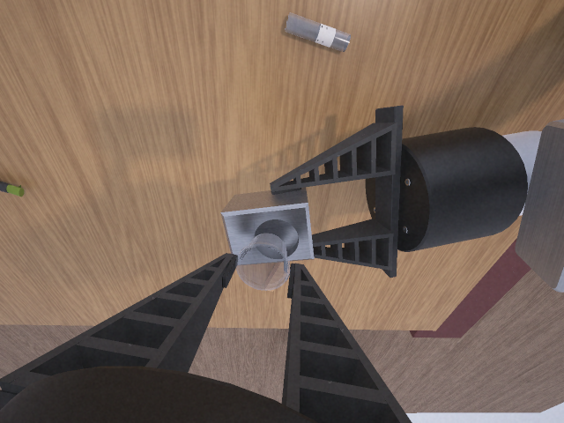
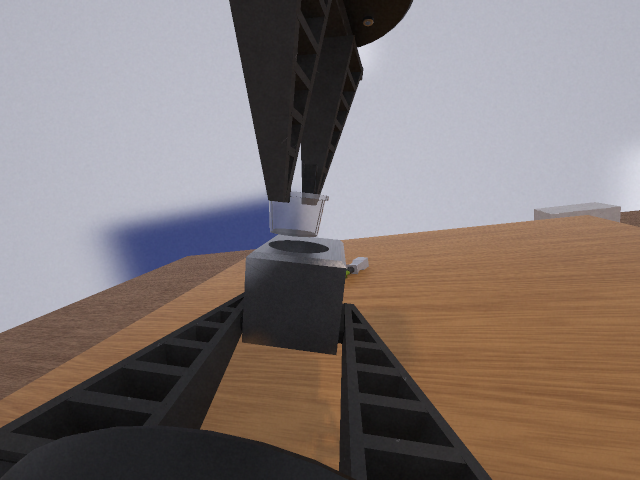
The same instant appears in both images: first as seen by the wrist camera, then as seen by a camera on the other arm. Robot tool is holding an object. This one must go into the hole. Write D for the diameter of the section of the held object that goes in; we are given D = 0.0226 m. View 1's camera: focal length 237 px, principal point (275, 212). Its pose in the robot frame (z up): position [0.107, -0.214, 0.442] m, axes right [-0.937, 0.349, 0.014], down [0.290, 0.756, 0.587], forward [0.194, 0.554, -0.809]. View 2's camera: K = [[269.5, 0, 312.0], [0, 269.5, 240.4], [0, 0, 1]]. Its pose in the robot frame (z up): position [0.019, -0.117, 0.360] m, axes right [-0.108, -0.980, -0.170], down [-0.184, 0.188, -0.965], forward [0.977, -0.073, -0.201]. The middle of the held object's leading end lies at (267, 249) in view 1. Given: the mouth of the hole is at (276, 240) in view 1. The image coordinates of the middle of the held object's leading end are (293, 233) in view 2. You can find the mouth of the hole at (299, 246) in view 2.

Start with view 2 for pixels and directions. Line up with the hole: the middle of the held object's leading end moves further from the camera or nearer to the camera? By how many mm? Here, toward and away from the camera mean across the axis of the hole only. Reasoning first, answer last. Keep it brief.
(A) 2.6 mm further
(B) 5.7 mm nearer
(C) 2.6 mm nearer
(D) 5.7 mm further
View 2: leading end at (293, 233), hole at (299, 246)
View 1: leading end at (267, 249), hole at (276, 240)
Let g be the gap along the axis, d the offset away from view 2's camera, and s the offset to the right in view 2
s ≈ -2.9 mm
In view 2 it looks 5.7 mm out along the axis: 0.98 g + 0.2 d = 5.7
In view 1 it looks -4.0 mm across the axis (right is positive): -0.91 d - 0.41 s = -4.0
Solving: g = 4.7 mm, d = 5.7 mm
=> B
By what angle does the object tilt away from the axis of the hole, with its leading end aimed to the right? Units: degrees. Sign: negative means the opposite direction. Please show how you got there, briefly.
Leading end at (293, 233)
10 mm back along its center line: (295, 212)
If it were straight, that would be at (295, 212)
The difference has a component of 0.3 px to the right
At about 2.14 px/mm, that's 0.3 / 2.14 = 0.1 mm
Its tail end leans asin(0.1 / 10) = 1° that way, so its leading end points to the left
=> -1
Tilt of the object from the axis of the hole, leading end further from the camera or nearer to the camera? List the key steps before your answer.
If it were straight, the object would be seen about 81° from end-on
It's seen about 84° from end-on
Its tail end leans 84 - 81 = 3° further from the camera, so its leading end points nearer to the camera
=> Nearer
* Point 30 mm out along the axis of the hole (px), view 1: (271, 268)
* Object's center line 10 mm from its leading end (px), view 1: (265, 258)
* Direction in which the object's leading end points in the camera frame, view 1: [0.12, -0.37, 0.92]
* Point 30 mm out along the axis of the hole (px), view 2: (304, 179)
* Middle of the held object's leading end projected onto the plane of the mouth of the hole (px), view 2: (293, 243)
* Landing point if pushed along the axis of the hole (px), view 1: (268, 245)
